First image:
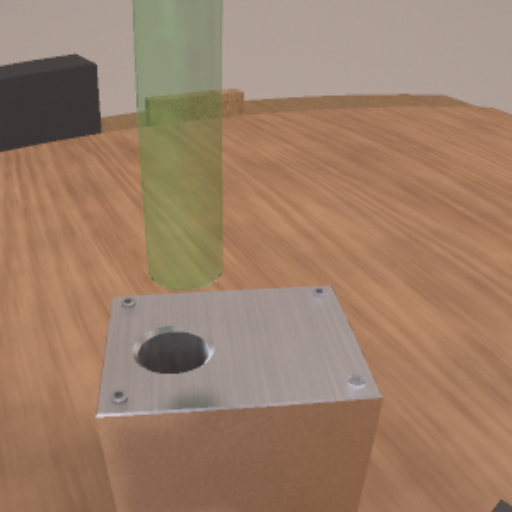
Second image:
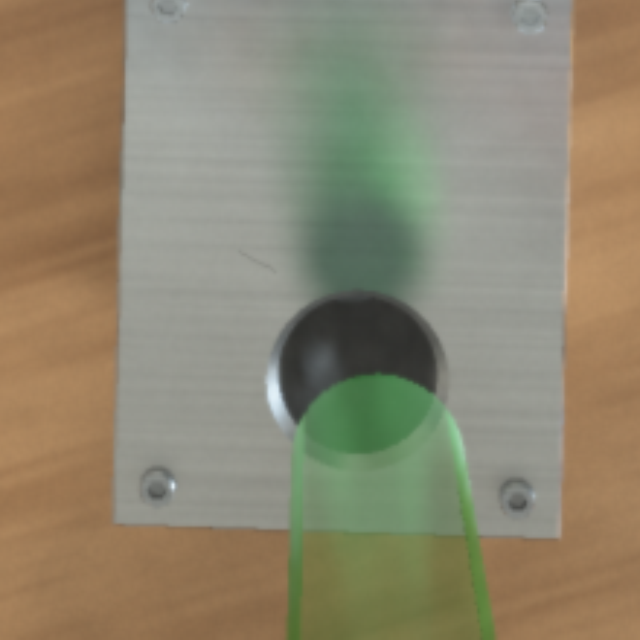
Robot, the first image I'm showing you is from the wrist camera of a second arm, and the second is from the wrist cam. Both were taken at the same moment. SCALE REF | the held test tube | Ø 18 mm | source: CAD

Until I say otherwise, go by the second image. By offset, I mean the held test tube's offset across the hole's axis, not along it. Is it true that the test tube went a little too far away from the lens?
No
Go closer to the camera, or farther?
Farther.
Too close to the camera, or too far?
Too close.
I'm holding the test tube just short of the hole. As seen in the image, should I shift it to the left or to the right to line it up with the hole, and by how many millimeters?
To the left, 1.6 mm
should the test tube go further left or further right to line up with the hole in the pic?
further left
